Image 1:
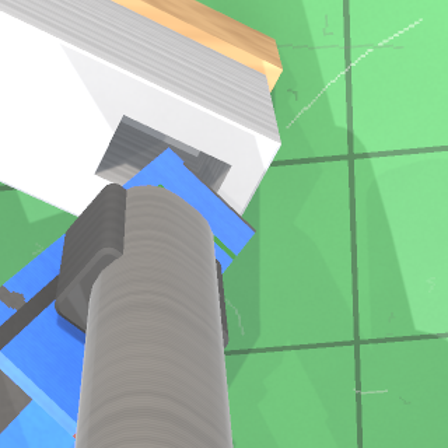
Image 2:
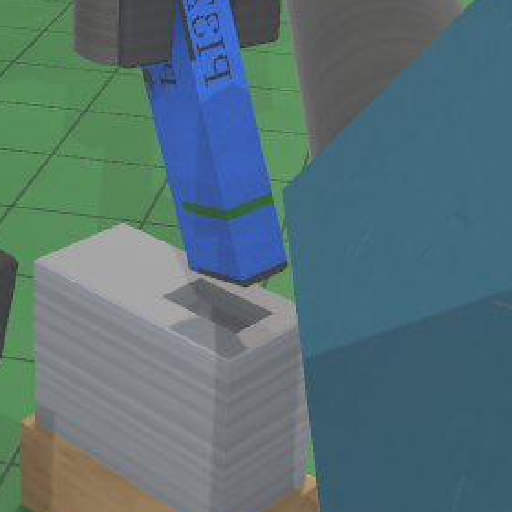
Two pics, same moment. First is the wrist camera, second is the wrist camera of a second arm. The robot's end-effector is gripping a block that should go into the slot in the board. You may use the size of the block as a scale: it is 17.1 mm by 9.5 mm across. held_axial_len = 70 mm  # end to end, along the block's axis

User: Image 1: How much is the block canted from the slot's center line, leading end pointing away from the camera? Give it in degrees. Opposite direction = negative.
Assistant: 5
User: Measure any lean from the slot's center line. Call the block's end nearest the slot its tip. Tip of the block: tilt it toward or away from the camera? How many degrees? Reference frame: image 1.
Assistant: Toward, 5°
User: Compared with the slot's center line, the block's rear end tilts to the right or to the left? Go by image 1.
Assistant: left
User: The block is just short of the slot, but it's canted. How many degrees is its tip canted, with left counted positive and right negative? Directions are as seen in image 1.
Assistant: -17°
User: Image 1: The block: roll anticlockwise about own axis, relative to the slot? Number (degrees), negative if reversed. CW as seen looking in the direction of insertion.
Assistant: -14
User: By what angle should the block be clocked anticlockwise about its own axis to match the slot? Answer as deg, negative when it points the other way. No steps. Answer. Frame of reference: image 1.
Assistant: 14
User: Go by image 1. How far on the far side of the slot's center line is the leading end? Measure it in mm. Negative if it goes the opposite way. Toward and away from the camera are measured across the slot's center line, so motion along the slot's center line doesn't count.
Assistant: 3.0
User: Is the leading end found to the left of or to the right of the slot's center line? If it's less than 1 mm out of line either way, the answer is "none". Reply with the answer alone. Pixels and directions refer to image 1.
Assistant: right
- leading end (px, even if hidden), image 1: [193, 210]
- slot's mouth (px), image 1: [162, 169]
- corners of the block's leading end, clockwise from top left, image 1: [171, 154], [249, 228], [214, 264], [138, 191]
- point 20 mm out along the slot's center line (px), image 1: [162, 221]
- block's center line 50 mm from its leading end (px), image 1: [69, 335]
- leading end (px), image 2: [239, 272]
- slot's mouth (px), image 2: [217, 304]
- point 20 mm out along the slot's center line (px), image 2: [222, 202]
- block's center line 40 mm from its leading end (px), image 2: [187, 49]
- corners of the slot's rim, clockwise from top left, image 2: [161, 296], [200, 277], [274, 313], [235, 333]
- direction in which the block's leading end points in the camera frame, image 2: [0.23, 0.95, 0.19]
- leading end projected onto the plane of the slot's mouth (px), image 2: [236, 316]
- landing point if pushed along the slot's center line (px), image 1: [192, 188]
